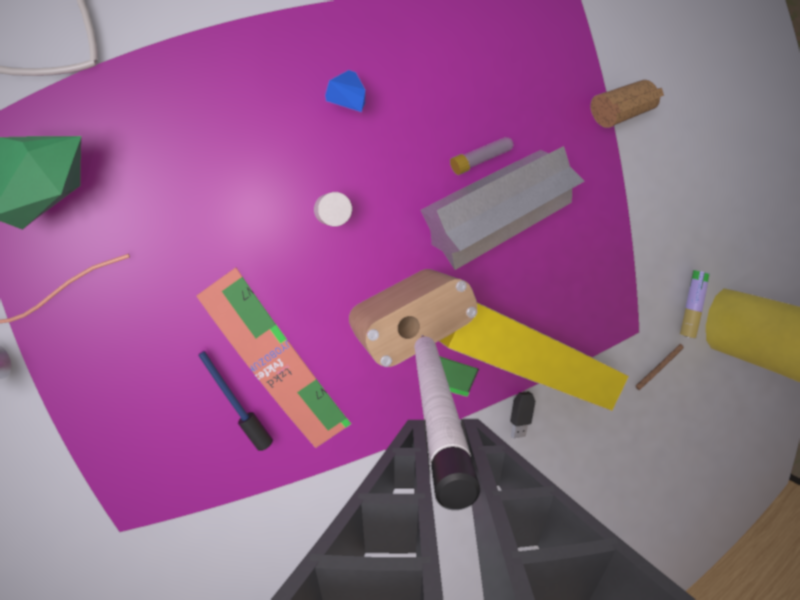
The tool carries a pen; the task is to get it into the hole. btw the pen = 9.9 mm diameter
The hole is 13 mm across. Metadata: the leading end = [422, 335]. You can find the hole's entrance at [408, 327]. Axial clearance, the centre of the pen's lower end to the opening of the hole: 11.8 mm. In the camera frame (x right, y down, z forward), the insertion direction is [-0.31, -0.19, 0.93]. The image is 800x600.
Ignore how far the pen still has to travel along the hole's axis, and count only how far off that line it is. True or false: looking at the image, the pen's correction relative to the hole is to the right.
False
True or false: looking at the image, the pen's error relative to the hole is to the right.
True
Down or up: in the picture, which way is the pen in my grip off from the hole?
down
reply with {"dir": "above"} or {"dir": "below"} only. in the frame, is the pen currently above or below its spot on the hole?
{"dir": "below"}
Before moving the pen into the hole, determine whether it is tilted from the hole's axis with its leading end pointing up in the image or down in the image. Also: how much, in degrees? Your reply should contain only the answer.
3° down
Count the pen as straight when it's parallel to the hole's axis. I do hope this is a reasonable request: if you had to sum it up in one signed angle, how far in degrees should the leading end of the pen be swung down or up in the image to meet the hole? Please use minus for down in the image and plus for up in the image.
+3°
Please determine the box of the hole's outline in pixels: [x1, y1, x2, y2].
[397, 315, 420, 338]
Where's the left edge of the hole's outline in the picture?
[397, 328]
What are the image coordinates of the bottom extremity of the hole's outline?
[408, 339]
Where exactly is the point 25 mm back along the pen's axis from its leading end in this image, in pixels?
[425, 348]
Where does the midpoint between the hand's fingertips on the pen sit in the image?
[442, 427]
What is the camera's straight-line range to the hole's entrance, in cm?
23.8 cm
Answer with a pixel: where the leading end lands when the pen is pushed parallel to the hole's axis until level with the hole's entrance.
[414, 330]
